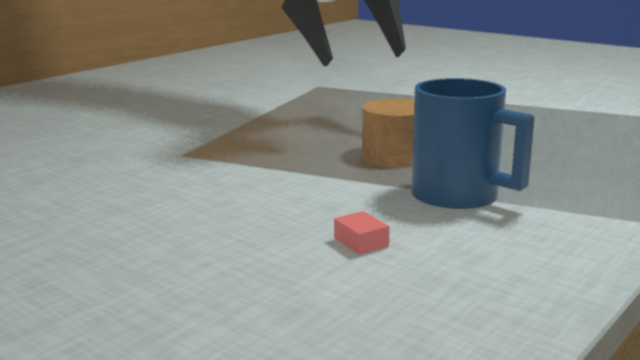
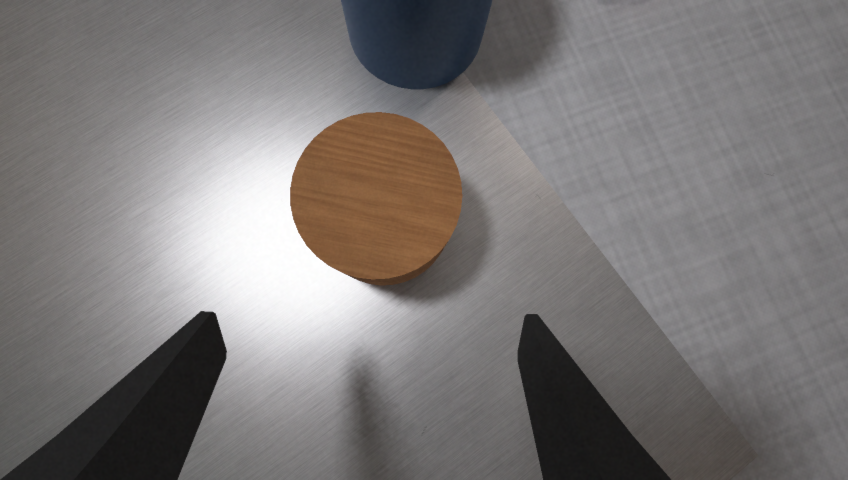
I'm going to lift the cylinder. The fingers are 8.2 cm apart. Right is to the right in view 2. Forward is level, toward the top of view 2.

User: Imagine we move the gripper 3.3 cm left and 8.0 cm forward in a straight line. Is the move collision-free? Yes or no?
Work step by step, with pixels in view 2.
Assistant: Path of the gripper's tip: (372, 333) to (268, 61)
Height above the table: 8.8 cm to 8.8 cm
Nothing is in the way.
Answer: Yes
